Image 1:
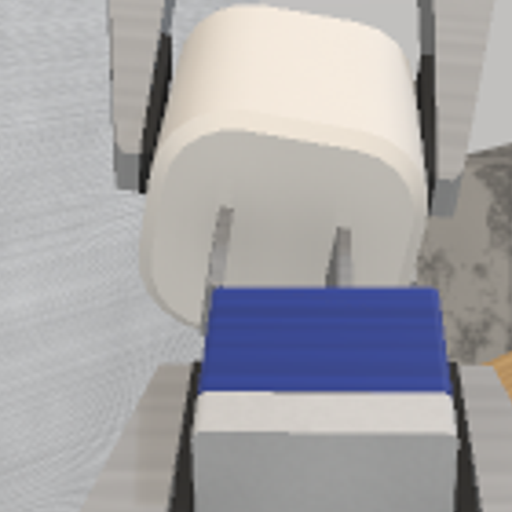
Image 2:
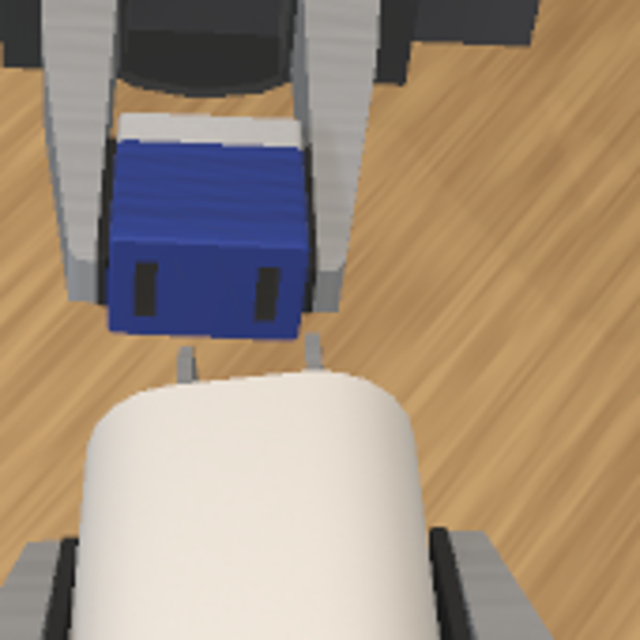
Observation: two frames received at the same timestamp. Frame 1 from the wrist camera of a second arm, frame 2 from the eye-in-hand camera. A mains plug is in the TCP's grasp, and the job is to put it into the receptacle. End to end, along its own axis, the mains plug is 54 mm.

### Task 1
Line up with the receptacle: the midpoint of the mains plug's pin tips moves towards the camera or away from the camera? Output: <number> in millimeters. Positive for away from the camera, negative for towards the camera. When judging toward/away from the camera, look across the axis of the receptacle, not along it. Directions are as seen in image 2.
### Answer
-2.5
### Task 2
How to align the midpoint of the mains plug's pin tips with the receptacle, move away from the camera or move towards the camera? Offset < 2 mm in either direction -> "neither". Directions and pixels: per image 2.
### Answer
towards
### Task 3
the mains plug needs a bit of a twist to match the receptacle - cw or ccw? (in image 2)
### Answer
cw
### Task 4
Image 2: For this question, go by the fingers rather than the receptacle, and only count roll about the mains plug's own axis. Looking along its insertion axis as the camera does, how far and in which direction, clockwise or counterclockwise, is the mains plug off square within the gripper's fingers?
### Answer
It's 6° counterclockwise off square in the fingers.
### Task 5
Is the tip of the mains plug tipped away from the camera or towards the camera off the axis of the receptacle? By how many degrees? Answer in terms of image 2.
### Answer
away, 1°
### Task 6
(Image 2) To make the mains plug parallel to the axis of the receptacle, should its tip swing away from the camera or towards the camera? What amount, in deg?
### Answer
towards, 1°
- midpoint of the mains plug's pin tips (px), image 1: [274, 321]
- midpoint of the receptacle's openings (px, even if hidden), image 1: [324, 345]
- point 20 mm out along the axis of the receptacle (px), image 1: [324, 248]
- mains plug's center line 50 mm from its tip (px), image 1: [288, 124]
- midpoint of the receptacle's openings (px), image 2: [206, 292]
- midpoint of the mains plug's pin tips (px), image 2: [251, 362]
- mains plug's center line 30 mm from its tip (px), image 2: [256, 577]
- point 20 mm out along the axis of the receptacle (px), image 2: [204, 420]
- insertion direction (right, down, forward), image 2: [0.03, -0.73, 0.68]
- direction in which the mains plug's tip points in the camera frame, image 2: [0.03, -0.72, 0.69]
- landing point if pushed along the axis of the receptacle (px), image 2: [250, 311]
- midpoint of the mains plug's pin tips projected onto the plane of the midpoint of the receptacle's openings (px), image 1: [272, 365]
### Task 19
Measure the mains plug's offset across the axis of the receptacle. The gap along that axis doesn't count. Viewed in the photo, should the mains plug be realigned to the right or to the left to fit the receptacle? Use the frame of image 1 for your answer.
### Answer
Right
